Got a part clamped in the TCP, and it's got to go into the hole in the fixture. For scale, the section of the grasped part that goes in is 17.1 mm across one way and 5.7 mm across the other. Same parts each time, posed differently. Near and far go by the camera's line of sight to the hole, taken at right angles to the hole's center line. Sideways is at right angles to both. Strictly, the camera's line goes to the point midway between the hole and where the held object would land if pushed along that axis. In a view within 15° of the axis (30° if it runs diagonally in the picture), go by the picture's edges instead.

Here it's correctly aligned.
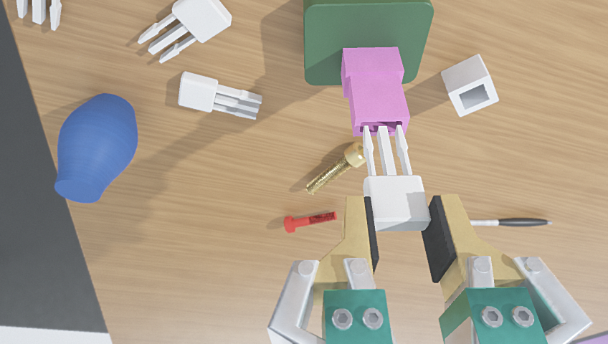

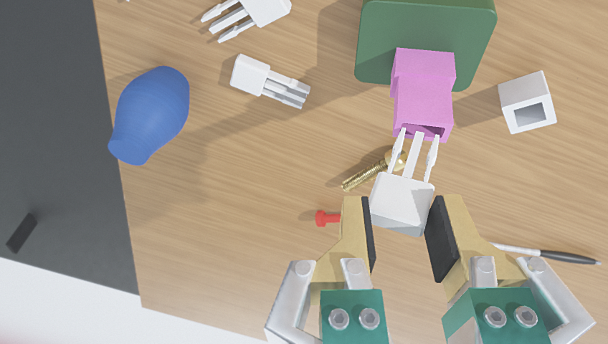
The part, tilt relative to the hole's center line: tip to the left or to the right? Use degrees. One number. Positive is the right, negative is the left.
11
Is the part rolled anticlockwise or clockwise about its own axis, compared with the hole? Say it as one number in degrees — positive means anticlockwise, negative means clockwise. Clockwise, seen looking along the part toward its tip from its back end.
4
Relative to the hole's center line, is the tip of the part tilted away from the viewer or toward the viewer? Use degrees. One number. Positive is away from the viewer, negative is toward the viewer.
4

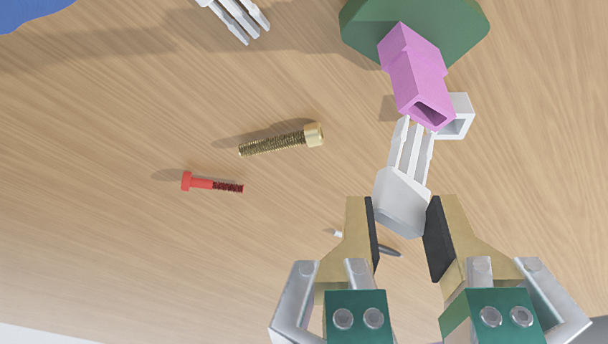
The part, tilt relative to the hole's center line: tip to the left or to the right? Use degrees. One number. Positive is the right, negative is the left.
19
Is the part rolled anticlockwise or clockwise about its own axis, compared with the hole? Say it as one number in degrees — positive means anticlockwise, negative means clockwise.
3

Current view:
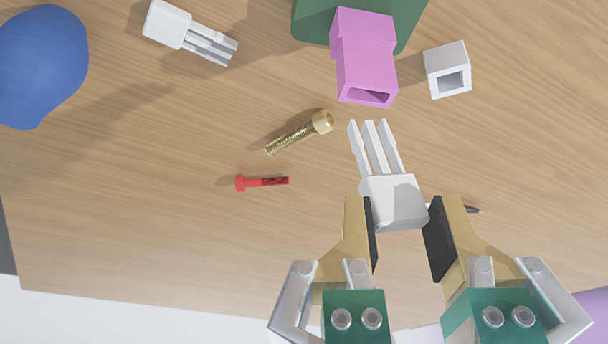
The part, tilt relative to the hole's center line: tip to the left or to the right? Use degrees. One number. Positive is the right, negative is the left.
-10
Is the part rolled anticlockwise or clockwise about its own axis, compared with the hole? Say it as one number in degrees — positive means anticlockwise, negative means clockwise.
0
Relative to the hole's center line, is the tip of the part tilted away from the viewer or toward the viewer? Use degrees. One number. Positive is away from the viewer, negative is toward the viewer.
-4
